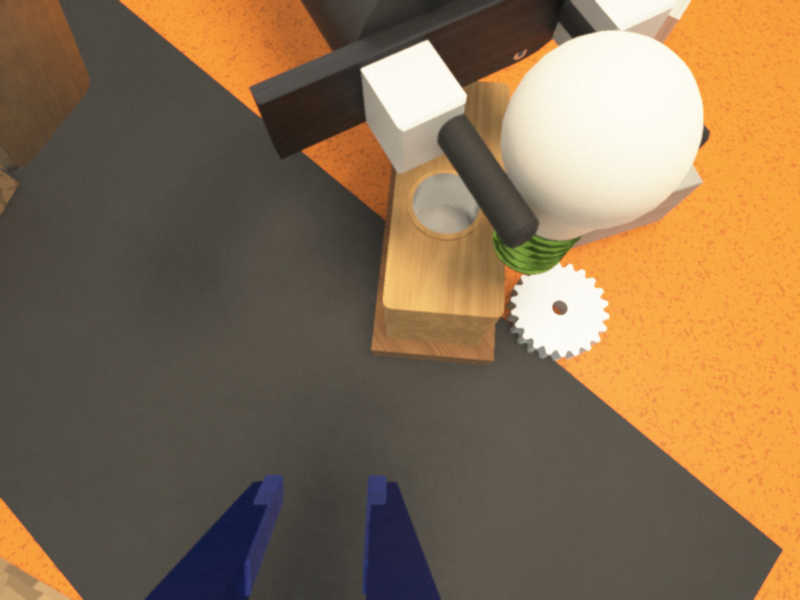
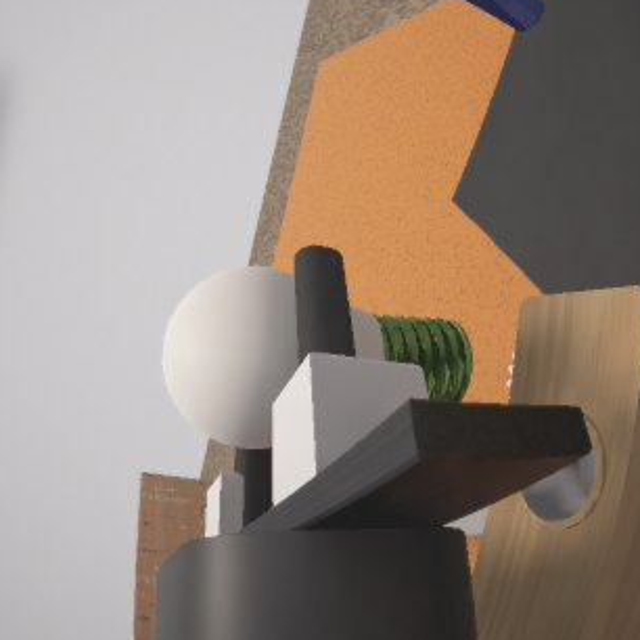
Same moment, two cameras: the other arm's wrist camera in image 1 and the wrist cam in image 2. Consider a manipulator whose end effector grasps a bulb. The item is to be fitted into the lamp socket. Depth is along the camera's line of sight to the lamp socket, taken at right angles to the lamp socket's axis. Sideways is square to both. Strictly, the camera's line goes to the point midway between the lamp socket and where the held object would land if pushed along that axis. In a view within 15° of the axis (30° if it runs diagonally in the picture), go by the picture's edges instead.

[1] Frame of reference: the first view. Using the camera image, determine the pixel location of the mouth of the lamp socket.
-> (446, 202)
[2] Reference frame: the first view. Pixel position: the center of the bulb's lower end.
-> (527, 242)
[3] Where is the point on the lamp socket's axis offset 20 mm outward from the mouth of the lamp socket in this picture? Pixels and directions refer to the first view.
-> (451, 175)
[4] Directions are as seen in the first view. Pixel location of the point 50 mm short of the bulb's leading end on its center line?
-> (587, 147)
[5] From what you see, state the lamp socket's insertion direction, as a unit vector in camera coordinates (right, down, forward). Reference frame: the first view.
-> [-0.01, 0.30, 0.95]
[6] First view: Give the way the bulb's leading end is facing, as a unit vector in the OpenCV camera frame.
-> [-0.06, 0.37, 0.93]
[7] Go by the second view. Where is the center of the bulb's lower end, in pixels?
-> (448, 365)
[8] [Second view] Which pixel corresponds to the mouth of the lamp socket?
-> (554, 469)
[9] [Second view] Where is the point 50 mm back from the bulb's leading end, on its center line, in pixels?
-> (271, 358)
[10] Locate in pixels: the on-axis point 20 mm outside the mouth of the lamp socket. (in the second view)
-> (497, 473)
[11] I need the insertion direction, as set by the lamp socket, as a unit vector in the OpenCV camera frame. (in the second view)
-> [0.96, 0.19, 0.20]
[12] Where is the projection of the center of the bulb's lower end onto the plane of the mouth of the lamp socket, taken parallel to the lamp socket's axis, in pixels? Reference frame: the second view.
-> (501, 370)
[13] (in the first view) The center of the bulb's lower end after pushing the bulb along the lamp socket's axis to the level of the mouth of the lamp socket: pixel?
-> (514, 263)
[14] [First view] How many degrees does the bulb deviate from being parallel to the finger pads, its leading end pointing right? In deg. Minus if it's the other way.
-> -5
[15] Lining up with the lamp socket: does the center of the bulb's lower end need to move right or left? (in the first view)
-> left
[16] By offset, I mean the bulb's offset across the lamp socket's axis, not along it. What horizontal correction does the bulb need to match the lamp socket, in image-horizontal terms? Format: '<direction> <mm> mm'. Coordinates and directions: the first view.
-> left 33 mm
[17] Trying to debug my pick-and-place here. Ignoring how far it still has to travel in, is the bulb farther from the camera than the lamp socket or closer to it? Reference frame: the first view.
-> Closer
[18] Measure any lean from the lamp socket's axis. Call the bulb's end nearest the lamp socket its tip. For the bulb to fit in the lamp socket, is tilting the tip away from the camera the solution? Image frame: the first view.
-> Yes
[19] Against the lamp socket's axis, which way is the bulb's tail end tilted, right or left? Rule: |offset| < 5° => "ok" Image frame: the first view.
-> ok
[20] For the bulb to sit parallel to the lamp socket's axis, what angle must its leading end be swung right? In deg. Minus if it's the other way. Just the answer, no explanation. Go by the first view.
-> 1
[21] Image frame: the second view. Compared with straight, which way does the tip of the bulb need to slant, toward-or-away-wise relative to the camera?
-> Away from the camera
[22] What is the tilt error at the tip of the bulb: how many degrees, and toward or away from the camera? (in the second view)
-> 3° toward the camera
